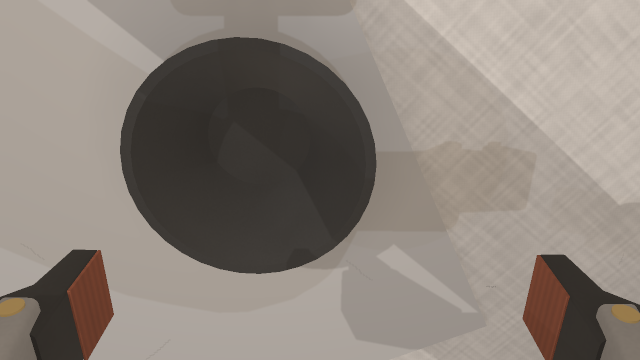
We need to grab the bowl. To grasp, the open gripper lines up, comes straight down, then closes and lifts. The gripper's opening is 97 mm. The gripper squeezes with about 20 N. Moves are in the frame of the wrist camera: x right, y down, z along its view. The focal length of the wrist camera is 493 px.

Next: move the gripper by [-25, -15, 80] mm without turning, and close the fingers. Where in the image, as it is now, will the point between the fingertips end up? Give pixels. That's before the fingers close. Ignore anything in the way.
[254, 202]

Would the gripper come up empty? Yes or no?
No

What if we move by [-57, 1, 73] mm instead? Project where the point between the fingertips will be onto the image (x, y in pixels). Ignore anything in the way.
[167, 246]

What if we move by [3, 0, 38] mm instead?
[328, 258]

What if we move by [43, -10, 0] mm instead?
[503, 242]

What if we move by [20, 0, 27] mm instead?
[387, 265]

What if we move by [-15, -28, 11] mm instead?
[259, 166]

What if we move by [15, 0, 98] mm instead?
[353, 236]

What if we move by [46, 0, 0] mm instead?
[516, 285]
